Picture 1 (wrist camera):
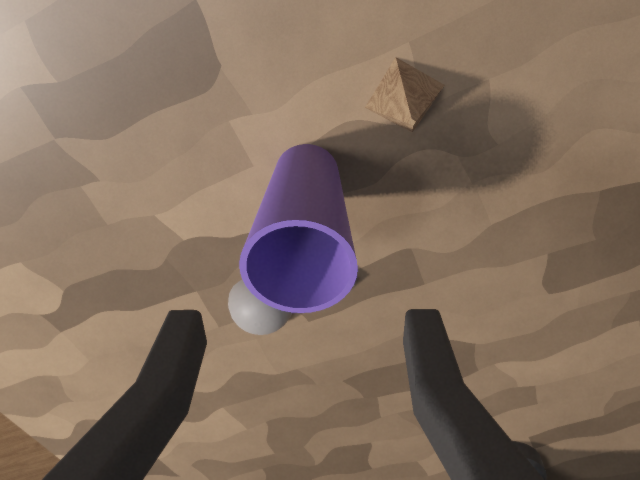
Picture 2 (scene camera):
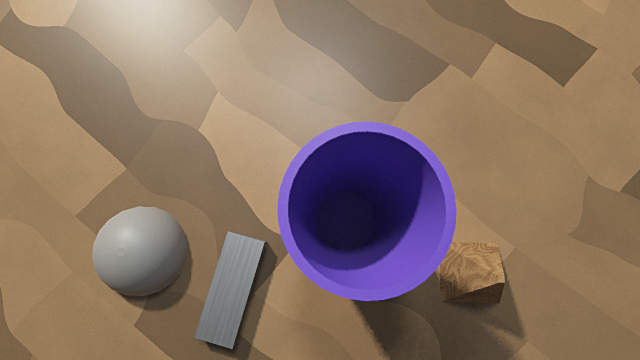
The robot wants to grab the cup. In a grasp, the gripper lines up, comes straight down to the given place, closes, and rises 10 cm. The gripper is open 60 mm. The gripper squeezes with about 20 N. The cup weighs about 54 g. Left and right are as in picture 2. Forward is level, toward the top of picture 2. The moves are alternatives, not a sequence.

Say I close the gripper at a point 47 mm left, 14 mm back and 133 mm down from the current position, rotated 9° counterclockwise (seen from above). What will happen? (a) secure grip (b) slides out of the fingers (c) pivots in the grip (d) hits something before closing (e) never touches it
d

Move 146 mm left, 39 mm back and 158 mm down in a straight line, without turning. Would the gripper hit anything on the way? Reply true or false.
false
